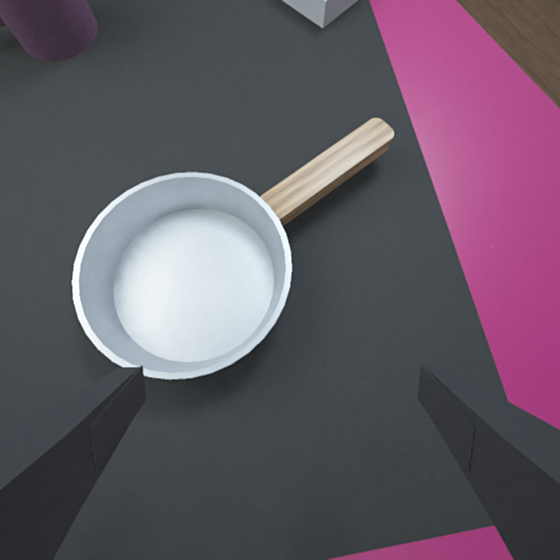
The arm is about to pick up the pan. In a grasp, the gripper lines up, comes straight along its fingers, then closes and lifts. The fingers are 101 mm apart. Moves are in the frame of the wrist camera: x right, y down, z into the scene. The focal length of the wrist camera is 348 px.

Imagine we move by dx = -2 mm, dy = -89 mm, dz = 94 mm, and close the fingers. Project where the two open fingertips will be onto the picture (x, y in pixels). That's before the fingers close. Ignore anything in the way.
(199, 199) and (357, 198)

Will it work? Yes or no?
No
